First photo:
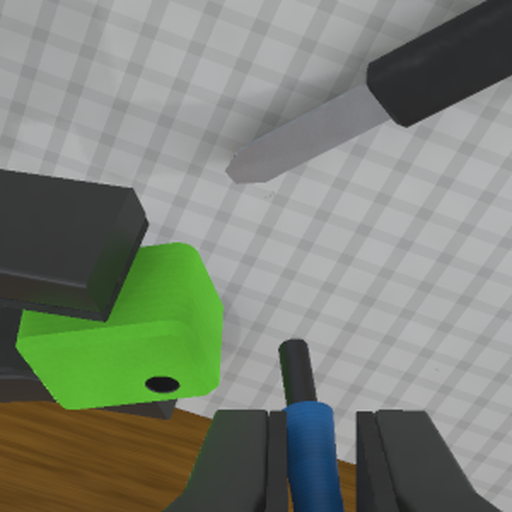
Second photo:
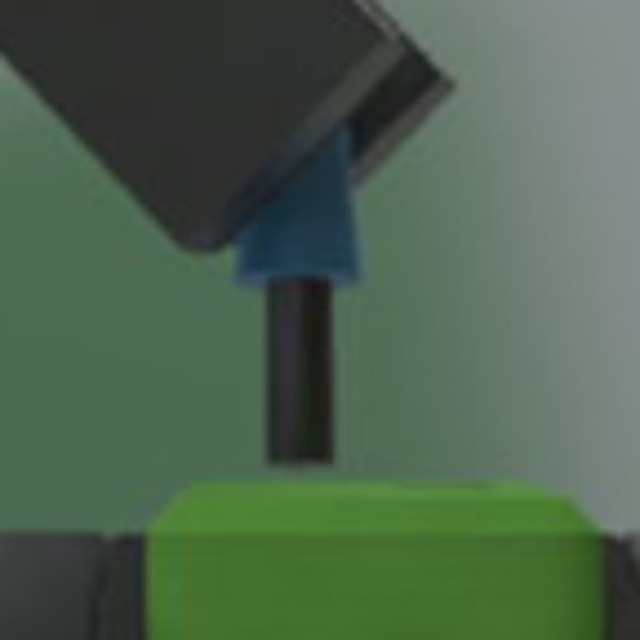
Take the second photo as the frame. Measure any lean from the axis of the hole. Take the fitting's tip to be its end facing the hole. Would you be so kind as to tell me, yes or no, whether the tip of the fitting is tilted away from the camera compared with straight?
No
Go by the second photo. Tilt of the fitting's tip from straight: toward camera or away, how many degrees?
Toward, 8°
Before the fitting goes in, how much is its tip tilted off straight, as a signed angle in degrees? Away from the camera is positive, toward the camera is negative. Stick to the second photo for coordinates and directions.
-8°
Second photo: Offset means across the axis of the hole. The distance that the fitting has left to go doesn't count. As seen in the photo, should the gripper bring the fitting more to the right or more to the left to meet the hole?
It should bring it more to the right.
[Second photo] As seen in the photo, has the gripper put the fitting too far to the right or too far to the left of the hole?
It has put it too far to the left.
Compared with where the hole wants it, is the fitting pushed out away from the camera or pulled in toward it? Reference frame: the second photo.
Pushed out
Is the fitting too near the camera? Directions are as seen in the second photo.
No
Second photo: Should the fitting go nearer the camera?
Yes
